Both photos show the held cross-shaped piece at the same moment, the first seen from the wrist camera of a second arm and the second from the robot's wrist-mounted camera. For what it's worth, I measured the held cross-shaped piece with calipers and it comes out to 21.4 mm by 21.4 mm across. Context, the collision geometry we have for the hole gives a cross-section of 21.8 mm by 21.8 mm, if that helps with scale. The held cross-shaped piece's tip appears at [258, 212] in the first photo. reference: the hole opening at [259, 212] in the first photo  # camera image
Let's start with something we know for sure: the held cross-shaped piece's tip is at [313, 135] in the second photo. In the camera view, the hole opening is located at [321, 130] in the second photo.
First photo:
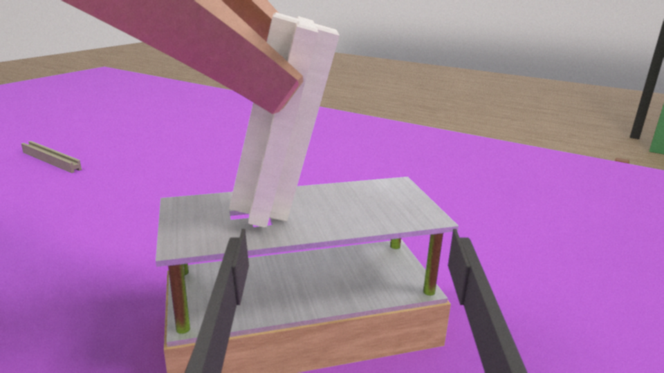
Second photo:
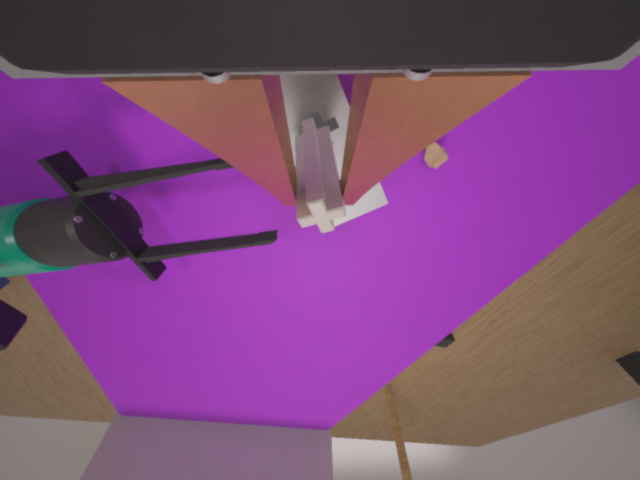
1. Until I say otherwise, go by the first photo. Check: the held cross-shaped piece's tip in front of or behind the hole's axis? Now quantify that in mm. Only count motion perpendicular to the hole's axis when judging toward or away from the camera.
In front, 5.4 mm
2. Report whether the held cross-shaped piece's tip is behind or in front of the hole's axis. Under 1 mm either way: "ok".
In front
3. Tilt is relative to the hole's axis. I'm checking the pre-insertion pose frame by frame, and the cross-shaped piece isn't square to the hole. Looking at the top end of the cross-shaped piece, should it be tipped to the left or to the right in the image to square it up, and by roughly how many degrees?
To the left, about 14°
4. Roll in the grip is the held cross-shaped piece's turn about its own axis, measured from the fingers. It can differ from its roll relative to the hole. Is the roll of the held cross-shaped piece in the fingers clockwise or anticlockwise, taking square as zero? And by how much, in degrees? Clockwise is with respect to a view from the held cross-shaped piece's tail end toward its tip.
Anticlockwise, 17 degrees
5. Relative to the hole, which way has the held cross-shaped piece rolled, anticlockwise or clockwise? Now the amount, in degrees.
Clockwise, 10 degrees
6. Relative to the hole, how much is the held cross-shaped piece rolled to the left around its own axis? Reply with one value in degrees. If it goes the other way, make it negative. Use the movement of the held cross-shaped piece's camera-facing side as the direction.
+10
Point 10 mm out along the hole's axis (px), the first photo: [258, 188]
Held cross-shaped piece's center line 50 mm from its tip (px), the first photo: [291, 82]
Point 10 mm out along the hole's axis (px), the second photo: [321, 135]
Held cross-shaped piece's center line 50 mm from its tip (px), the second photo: [318, 188]
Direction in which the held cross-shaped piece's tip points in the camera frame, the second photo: [-0.07, -0.80, 0.60]
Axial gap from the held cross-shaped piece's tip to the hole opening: 2.8 mm
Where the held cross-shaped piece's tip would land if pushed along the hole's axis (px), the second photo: [313, 133]
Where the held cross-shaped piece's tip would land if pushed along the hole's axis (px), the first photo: [258, 219]
